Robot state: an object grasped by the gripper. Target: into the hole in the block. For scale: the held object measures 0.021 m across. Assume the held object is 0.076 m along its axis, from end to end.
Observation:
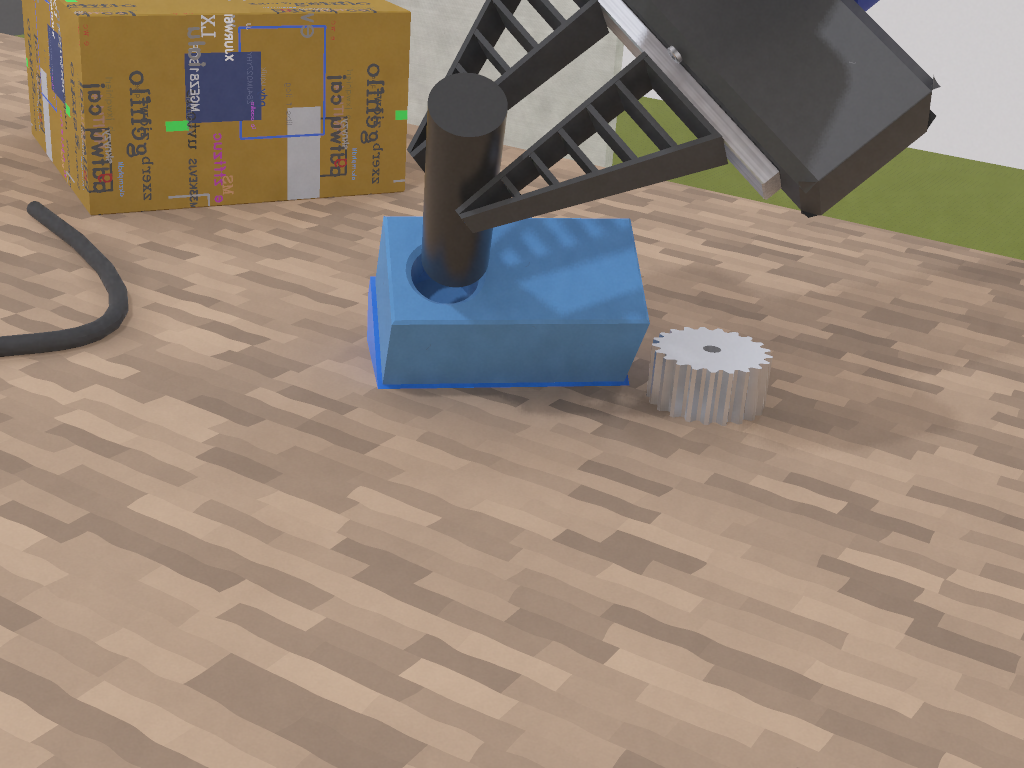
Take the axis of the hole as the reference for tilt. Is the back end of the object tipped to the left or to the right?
left
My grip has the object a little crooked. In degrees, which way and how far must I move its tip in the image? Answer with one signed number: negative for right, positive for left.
4°
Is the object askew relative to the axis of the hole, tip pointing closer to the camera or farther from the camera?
Farther
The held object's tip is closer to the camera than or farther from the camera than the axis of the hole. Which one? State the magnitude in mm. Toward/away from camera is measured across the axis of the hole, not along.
0.2 mm closer
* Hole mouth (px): [445, 271]
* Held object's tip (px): [455, 258]
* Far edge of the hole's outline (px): [451, 244]
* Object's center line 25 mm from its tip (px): [458, 213]
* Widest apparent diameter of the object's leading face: 68 px
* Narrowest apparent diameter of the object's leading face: 57 px
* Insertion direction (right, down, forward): [-0.16, 0.51, 0.85]
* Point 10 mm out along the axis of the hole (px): [449, 253]
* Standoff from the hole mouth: 8.4 mm
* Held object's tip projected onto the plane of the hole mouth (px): [451, 273]
